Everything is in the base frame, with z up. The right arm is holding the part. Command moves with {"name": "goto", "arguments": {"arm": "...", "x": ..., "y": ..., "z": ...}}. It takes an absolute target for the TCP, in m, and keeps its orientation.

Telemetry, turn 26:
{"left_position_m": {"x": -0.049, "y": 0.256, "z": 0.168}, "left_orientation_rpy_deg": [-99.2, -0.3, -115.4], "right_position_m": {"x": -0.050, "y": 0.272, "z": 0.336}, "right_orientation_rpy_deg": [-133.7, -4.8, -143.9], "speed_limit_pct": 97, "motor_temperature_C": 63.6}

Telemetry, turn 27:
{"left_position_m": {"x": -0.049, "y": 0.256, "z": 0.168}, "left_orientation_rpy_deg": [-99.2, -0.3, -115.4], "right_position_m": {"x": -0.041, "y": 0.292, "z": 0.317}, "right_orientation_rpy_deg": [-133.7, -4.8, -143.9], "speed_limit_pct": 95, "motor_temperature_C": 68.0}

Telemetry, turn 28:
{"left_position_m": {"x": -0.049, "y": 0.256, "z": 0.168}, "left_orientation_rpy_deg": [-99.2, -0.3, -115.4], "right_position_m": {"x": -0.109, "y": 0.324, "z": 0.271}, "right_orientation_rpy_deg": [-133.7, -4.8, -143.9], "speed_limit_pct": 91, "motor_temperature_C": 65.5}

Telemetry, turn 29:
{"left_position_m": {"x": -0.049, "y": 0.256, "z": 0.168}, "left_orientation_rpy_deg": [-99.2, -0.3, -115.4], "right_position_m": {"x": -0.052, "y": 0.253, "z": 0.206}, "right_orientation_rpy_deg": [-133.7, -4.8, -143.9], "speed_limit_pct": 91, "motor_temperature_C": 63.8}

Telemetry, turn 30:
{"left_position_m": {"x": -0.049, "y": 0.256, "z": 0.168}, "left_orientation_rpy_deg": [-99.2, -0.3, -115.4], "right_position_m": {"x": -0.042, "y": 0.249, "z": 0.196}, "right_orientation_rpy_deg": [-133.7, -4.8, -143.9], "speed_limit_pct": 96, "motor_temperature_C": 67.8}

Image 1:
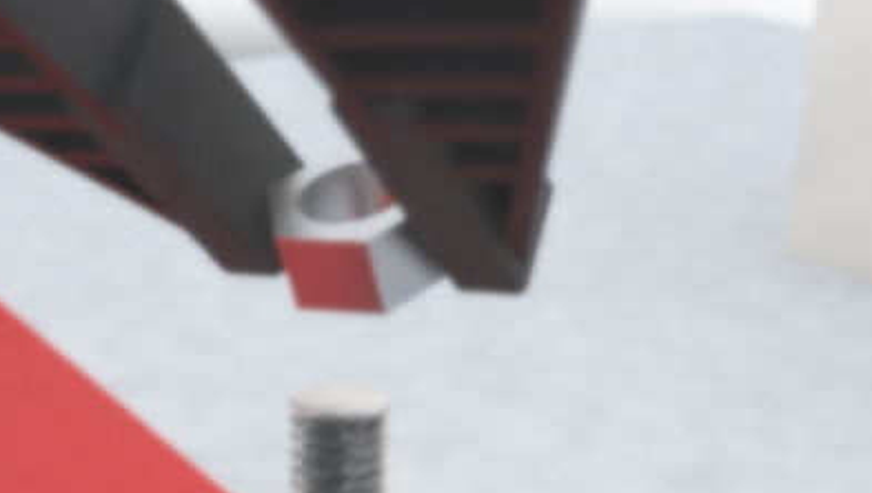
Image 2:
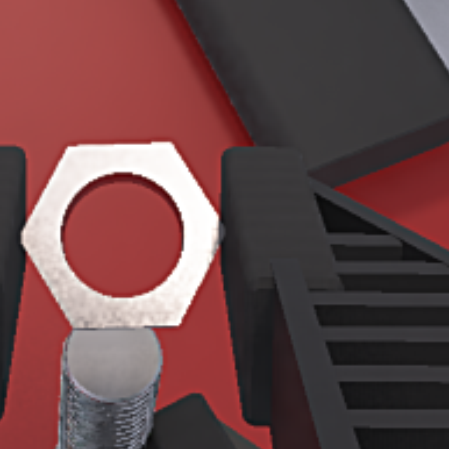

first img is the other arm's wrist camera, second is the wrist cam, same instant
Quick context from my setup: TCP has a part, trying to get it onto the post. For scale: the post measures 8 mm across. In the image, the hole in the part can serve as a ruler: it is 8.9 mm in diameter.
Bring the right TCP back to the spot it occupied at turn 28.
{"name": "goto", "arguments": {"arm": "right", "x": -0.109, "y": 0.324, "z": 0.271}}
